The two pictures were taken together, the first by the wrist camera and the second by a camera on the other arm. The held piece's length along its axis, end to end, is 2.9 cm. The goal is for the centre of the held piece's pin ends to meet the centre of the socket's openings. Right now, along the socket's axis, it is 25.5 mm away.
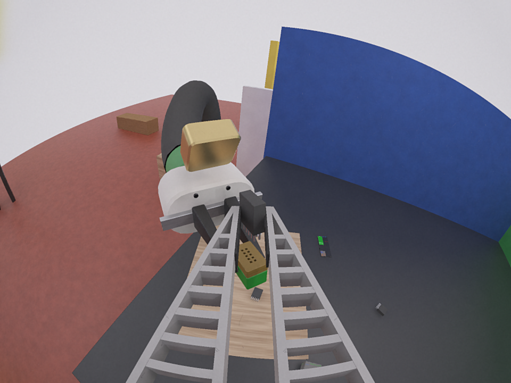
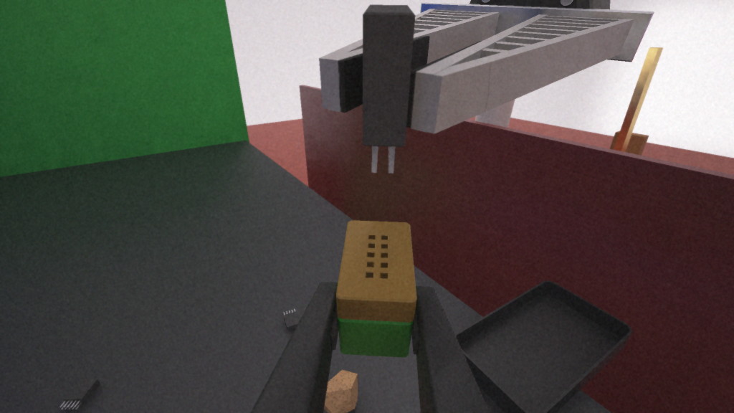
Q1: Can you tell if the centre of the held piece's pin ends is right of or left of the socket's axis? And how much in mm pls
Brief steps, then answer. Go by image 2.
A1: Tip at x=383, y=156, socket at x=377, y=254
Gap along the axis ≈ 25.5 mm
Pushed straight in, it lands at x=379, y=241
Its miss has a component of 1.4 px right
Scale that way ≈ 3.76 px/mm
Offset = 1.4 / 3.76 = 0.4 mm
=> 0.4 mm right
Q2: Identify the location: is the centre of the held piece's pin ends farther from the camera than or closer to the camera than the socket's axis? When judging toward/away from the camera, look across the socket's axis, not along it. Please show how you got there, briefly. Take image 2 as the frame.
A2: Image 2: tip at x=383, y=156, socket at x=377, y=254
Image 1: tip at x=251, y=234, socket at x=248, y=255
Let g be the gap along the axis, d the offset away from image 2's camera, and s the offset to the right in image 2
s ≈ 0.4 mm
In image 2 it looks 22.0 mm out along the axis: 0.72 g + 0.69 d = 22.0
In image 1 it looks 14.2 mm out along the axis: 0.69 g - 0.64 d - 0.34 s = 14.2
Solving: g = 25.6 mm, d = 5.2 mm
=> farther
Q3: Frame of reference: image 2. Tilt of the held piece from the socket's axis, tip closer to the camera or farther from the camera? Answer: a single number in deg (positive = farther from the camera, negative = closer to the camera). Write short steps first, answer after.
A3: Tip at x=383, y=156
20 mm back along its center line: x=386, y=61
If it were straight, that would be at x=386, y=61
The difference has a component of 0.0 px closer to the camera
At about 1.09 px/mm, that's 0.0 / 1.09 = 0.0 mm
Its back end leans asin(0.0 / 20) = 0° that way
=> 0
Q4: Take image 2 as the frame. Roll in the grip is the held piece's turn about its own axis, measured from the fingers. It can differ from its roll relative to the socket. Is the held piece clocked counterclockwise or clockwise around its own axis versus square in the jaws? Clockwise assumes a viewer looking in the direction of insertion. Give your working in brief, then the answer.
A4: Across its tip, its midline runs from x=373, y=156 to x=393, y=156
Square in the fingers, that would run from x=374, y=154 to x=391, y=159
So it's rolled about 30° counterclockwise
=> counterclockwise
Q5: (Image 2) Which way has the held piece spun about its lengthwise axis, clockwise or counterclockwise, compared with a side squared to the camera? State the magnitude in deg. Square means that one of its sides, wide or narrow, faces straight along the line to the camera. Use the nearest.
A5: 0°
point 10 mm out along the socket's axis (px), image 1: x=248, y=245
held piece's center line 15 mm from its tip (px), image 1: x=251, y=215
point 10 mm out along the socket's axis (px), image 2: x=378, y=224
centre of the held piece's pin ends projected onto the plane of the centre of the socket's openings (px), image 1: x=251, y=259
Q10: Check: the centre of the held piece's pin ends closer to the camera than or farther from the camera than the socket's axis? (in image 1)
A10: closer
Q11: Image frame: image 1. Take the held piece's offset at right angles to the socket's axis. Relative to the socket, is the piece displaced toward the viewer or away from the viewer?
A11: Toward the viewer
